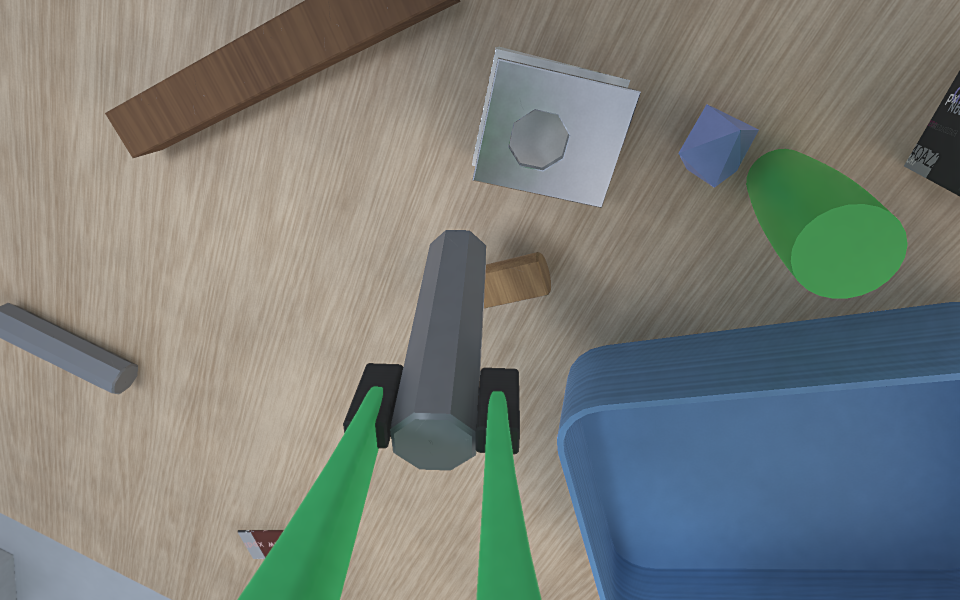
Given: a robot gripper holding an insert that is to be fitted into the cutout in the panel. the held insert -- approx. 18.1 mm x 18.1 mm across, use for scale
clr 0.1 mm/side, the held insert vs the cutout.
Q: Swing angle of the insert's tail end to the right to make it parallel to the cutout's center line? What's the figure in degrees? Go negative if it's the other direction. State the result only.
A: 1
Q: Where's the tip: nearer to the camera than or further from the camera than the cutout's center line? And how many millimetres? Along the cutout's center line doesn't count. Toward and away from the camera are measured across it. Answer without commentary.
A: Further, 30.5 mm
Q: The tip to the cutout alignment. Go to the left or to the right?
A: Right
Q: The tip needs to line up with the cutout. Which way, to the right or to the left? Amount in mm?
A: Right, 27.4 mm
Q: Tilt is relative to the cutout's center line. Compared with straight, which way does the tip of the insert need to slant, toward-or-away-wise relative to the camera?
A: Away from the camera
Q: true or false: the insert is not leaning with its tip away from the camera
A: true
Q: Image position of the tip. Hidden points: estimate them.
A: [458, 253]
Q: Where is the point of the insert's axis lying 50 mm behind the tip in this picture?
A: [445, 355]
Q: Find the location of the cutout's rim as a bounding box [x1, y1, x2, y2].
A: [509, 110, 568, 169]
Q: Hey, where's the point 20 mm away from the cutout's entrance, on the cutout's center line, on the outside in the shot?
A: [544, 157]
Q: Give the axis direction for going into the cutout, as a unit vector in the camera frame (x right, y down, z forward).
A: [0.02, -0.49, 0.87]
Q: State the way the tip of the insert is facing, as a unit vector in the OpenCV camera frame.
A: [0.04, -0.59, 0.81]
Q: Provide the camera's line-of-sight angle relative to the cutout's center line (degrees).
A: 14°
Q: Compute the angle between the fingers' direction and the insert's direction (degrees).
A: 7°
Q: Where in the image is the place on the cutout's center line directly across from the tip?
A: [543, 156]
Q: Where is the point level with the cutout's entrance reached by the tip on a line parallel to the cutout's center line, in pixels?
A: [461, 231]
